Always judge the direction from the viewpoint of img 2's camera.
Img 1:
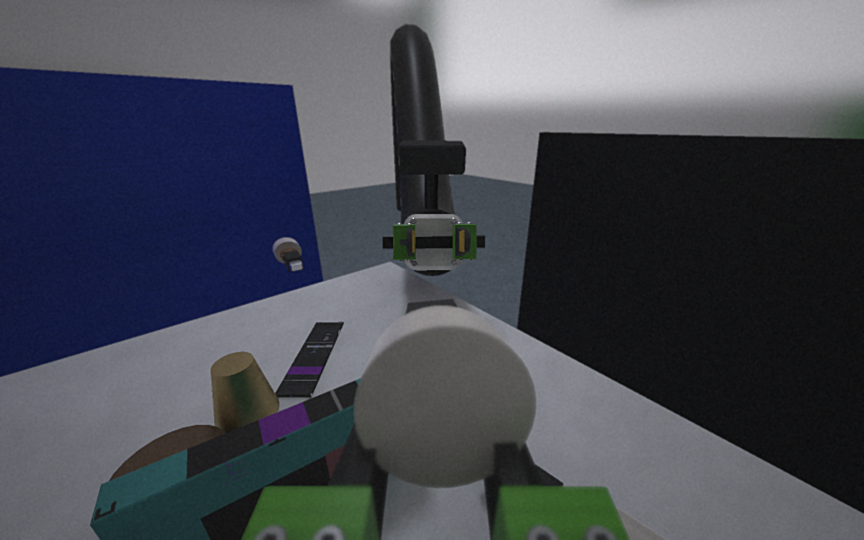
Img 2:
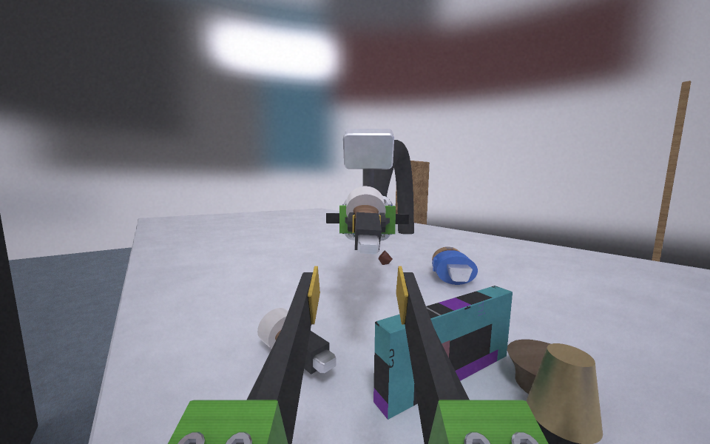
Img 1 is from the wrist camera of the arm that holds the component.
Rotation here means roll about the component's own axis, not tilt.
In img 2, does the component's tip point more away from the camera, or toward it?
toward
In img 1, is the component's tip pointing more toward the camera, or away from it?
away
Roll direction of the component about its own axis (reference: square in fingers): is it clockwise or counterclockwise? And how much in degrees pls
5 degrees clockwise
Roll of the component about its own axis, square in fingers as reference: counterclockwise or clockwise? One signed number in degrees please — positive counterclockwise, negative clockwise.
-5
